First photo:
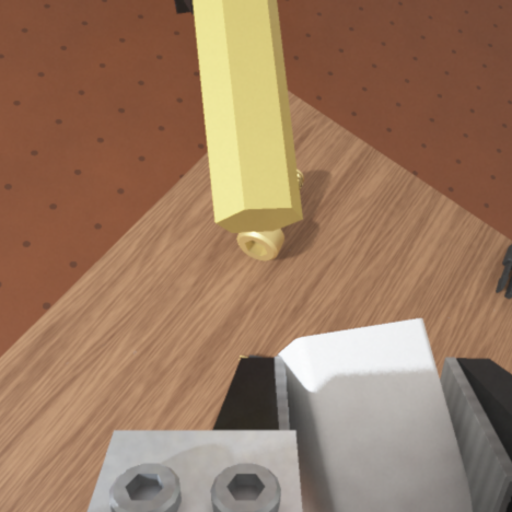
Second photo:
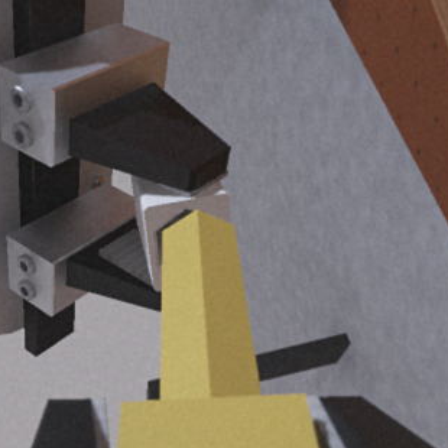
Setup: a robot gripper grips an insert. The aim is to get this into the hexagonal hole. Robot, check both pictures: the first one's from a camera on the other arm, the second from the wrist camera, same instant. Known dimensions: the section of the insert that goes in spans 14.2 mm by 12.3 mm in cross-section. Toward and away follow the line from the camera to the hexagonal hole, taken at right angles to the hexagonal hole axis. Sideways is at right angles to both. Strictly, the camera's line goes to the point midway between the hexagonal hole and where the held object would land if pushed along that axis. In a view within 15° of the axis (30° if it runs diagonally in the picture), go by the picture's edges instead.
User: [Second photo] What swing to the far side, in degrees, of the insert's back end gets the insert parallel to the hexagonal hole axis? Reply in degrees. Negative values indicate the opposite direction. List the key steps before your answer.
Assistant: Tip at [199, 246]
30 mm back along its center line: [206, 347]
If it were straight, that would be at [235, 333]
The difference has a component of 4.1 px to the far side
At about 5.81 px/mm, that's 4.1 / 5.81 = 0.7 mm
Its back end leans asin(0.7 / 30) = 1° that way, so its tip points to the near side
=> -1
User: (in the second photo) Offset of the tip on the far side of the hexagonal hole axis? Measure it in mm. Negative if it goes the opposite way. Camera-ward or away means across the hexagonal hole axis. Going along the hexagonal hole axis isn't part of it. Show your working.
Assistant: The second photo: tip at [199, 246], hexagonal hole at [190, 244]
The first photo: tip at [259, 221], hexagonal hole at [342, 341]
Let g be the gap along the axis, d the offset away from the second photo's camera, and s the offset to the right in the second photo
s ≈ 1.5 mm
In the second photo it looks 0.9 mm out along the axis: 0.44 g + 0.9 d - 0.01 s = 0.9
In the first photo it looks 21.4 mm out along the axis: 0.99 g - 0.09 d - 0.12 s = 21.4
Solving: g = 21.0 mm, d = -9.2 mm
=> -9.2
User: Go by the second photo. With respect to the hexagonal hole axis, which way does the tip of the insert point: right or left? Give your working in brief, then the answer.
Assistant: Tip at [199, 246]
30 mm back along its center line: [206, 347]
If it were straight, that would be at [235, 333]
The difference has a component of 32.6 px left
At about 7.15 px/mm, that's 32.6 / 7.15 = 4.6 mm
Its back end leans asin(4.6 / 30) = 9° that way, so its tip points right
=> Right
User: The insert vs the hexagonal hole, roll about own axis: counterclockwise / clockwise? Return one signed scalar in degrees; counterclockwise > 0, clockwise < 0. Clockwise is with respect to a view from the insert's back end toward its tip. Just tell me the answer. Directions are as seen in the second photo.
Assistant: -1
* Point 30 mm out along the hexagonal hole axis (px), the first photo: [300, 169]
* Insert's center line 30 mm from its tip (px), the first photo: [240, 44]
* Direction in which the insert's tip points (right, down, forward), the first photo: [0.11, 0.99, -0.11]
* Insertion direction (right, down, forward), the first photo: [0.20, 0.95, -0.23]
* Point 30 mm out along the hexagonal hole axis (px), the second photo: [217, 314]
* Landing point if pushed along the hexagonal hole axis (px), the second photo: [181, 203]
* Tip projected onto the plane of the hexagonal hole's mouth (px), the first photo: [287, 349]
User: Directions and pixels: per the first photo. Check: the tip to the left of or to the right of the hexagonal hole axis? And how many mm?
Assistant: Left, 8.3 mm
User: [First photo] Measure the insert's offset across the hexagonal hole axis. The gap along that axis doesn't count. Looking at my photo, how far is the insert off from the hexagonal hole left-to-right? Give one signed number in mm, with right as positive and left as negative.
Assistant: -8.3 mm
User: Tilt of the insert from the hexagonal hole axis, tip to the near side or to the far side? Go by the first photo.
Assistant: Far side
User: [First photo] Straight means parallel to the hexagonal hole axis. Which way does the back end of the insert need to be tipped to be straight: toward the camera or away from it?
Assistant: The back end needs to be tipped away from the camera.
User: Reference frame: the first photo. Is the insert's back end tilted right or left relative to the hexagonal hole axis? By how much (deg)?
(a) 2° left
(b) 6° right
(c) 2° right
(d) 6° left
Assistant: b
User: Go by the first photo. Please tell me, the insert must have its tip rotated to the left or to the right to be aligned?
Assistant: To the right.
